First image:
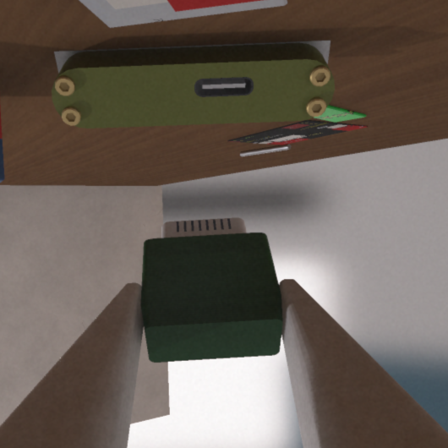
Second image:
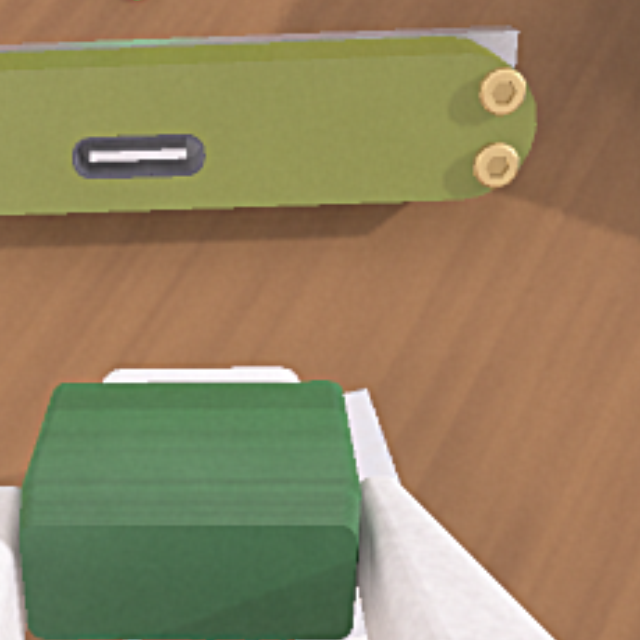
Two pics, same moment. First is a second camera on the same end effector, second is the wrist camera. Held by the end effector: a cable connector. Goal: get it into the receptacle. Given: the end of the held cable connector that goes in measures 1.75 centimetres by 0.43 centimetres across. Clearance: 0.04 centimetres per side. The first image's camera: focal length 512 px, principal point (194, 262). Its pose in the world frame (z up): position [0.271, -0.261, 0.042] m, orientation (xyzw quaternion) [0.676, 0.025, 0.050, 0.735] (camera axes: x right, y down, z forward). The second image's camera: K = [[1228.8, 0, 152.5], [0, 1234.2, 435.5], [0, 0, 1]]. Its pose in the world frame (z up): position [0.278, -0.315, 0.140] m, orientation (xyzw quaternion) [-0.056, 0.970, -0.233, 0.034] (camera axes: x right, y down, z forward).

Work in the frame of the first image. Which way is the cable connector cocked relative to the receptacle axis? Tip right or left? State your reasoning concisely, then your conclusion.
Tip at (203, 227)
30 mm back along its center line: (213, 336)
If it were straight, that would be at (204, 337)
The difference has a component of 8.8 px right
At about 6.04 px/mm, that's 8.8 / 6.04 = 1.5 mm
Its back end leans asin(1.5 / 30) = 3° that way, so its tip points left
So: left
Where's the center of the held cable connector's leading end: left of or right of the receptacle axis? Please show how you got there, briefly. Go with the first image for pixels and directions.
Tip at (203, 227), receptacle at (223, 87)
Gap along the axis ≈ 77.5 mm
Pushed straight in, it lands at (201, 82)
Its miss has a component of 22.5 px left
Scale that way ≈ 3.09 px/mm
Offset = 22.5 / 3.09 = 7.3 mm
So: left
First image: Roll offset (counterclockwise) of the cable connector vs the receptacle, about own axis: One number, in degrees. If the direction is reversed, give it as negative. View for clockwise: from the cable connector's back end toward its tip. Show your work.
Across its tip, its midline runs from (161, 229) to (244, 224)
Matched to the receptacle, that would run from (161, 229) to (244, 224)
So it's rolled about 0°
So: 0
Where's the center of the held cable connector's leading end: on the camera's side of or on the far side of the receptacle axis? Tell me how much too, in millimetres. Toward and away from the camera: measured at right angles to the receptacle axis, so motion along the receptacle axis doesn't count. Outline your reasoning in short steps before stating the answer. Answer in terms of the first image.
The first image: tip at (203, 227), receptacle at (223, 87)
The second image: tip at (200, 389), receptacle at (138, 156)
Let g be the gap along the axis, d the offset away from the first image's camera, and s the offset to the right in the first image
s ≈ -7.3 mm
In the first image it looks 27.1 mm out along the axis: 0.38 g + 0.92 d + 0.05 s = 27.1
In the second image it looks 19.5 mm out along the axis: 0.24 g - 0.95 d + 0.18 s = 19.5
Solving: g = 77.8 mm, d = -2.3 mm
So: camera's side, 2.3 mm
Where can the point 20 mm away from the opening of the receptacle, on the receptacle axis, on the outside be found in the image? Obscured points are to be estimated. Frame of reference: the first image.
(226, 114)
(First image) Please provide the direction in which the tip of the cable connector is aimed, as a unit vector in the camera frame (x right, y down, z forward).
[-0.04, -0.65, 0.75]
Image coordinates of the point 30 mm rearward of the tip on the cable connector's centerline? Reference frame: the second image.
(187, 575)
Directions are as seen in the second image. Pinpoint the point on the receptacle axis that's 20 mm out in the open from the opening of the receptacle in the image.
(134, 194)
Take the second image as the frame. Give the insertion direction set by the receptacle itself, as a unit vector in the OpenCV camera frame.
[0.01, -0.45, 0.89]
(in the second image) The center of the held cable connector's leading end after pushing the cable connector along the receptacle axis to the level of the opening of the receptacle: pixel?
(189, 168)
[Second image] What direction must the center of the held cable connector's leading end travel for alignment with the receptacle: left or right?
left
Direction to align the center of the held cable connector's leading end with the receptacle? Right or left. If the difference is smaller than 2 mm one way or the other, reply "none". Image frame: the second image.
left
